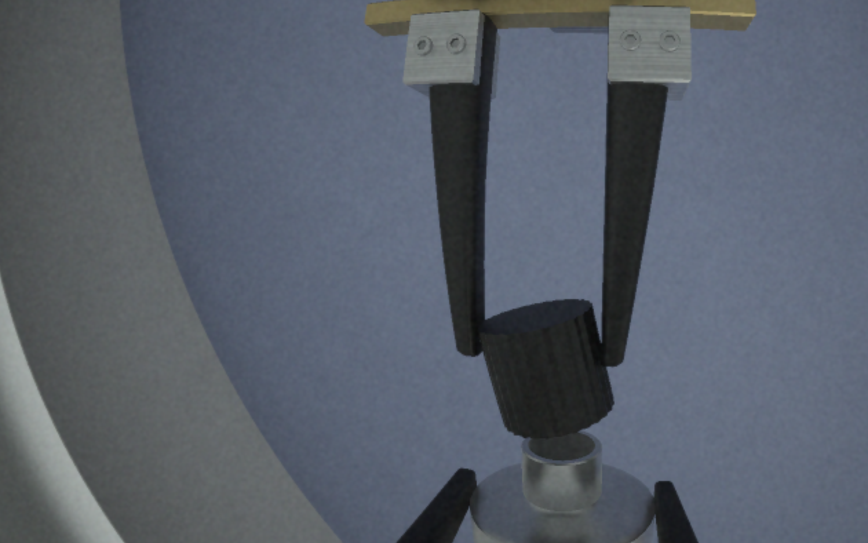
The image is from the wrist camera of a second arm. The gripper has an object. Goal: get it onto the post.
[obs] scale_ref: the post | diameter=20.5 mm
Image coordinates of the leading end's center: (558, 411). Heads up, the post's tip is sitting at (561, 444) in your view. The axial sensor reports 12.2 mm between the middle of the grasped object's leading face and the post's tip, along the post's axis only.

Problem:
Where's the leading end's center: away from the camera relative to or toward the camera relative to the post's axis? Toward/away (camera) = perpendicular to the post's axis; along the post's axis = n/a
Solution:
Toward
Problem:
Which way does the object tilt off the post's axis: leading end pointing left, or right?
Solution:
Right
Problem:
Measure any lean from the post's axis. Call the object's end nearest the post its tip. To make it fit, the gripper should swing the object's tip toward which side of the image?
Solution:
Left
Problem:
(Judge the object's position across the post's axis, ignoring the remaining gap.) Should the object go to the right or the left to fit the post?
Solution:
It should go to the right.
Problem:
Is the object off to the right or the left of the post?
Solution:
It's off to the left.
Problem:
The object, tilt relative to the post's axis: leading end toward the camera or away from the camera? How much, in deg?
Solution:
Away, 1 deg
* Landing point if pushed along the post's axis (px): (559, 454)
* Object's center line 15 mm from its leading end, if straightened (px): (558, 352)
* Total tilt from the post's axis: 13 deg
